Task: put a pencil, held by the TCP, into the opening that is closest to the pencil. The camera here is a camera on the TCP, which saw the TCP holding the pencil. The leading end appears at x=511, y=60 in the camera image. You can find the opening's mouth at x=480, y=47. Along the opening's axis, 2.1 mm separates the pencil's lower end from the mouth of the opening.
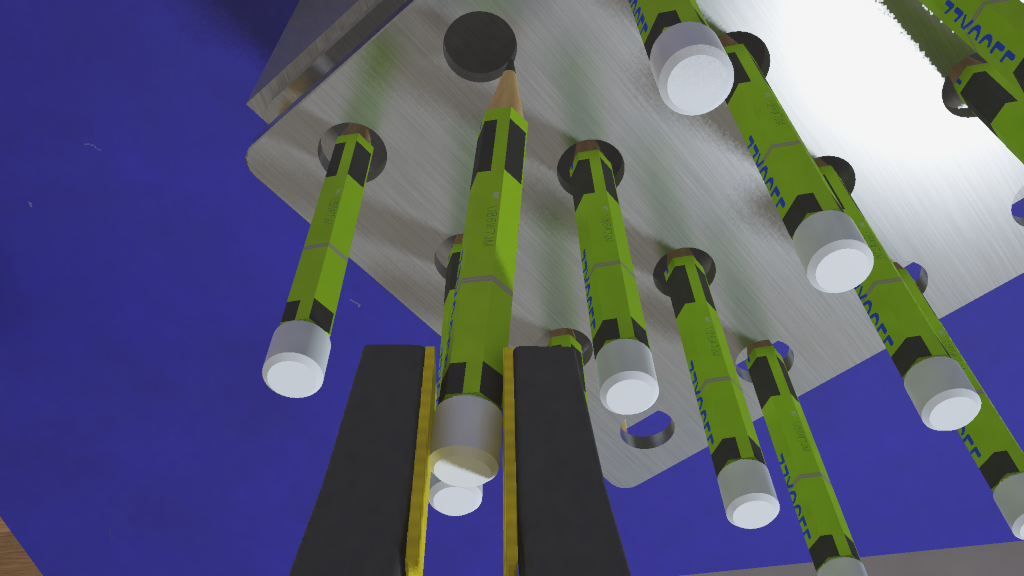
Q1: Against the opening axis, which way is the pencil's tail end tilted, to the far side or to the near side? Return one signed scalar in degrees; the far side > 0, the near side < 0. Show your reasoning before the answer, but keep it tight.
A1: If it were straight, the pencil would be seen about 22° from end-on
It's seen about 33° from end-on
Its tail end leans 33 - 22 = 11° to the far side, so its leading end points to the near side
Answer: 11

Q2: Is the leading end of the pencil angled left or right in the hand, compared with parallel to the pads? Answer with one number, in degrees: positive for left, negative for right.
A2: -4

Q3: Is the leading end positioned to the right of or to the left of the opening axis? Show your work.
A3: Leading end at x=511, y=60, opening at x=480, y=47
Gap along the axis ≈ 2.1 mm
Pushed straight in, it lands at x=511, y=56
Its miss has a component of 31.0 px right
Scale that way ≈ 4.61 px/mm
Offset = 31.0 / 4.61 = 6.7 mm
Answer: right

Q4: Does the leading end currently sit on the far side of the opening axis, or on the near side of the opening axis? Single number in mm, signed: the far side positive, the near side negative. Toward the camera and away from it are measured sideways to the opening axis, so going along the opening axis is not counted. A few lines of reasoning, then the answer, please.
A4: Leading end at x=511, y=60, opening at x=480, y=47
Gap along the axis ≈ 2.1 mm
Pushed straight in, it lands at x=511, y=56
Its miss has a component of 9.0 px to the far side
Scale that way ≈ 4.42 px/mm
Offset = 9.0 / 4.42 = 2.0 mm
Answer: 2.0

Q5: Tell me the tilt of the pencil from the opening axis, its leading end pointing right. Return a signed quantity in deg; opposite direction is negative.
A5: 4

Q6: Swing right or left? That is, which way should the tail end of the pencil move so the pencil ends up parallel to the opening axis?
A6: right
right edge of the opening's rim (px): x=517, y=47
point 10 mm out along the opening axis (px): x=479, y=65
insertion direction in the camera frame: [-0.01, -0.59, 0.81]
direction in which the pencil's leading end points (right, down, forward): [0.06, -0.72, 0.69]
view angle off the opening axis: 21°
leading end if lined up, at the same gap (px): x=479, y=51
